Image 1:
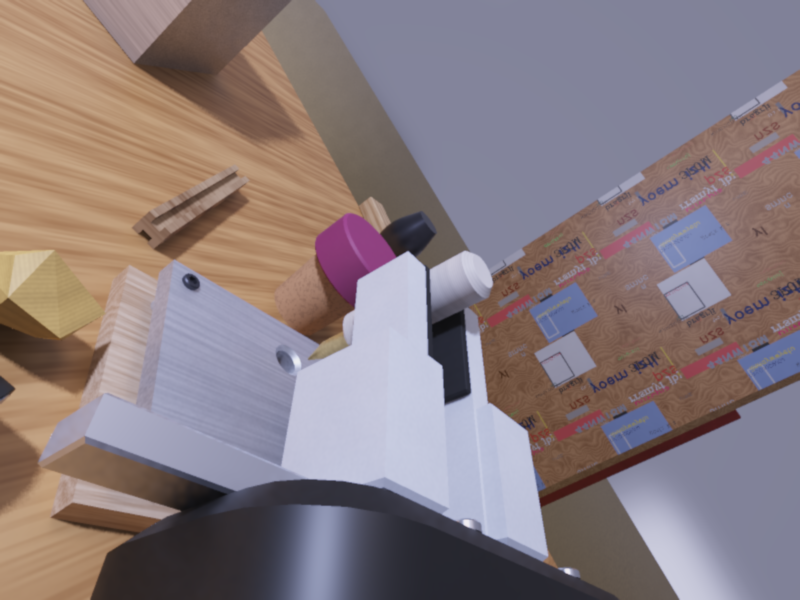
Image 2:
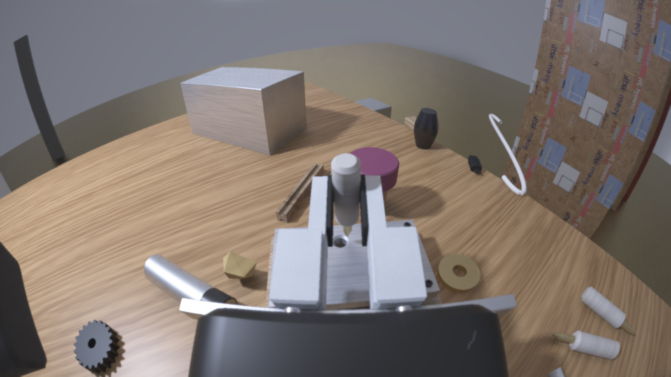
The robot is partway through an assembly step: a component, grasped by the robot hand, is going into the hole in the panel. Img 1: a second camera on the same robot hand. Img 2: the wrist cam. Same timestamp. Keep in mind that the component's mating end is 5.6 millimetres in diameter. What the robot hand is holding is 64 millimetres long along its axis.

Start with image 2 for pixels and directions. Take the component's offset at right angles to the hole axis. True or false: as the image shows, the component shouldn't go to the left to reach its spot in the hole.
False
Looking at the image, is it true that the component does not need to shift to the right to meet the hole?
Yes
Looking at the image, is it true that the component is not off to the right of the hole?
No
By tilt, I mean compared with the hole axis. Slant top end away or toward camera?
away
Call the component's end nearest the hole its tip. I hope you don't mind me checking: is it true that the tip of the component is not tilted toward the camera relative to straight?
Yes
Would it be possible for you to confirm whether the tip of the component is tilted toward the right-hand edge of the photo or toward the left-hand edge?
It is tilted toward the right-hand edge.
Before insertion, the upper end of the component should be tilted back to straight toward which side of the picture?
Right
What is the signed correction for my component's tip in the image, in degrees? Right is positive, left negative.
-2°
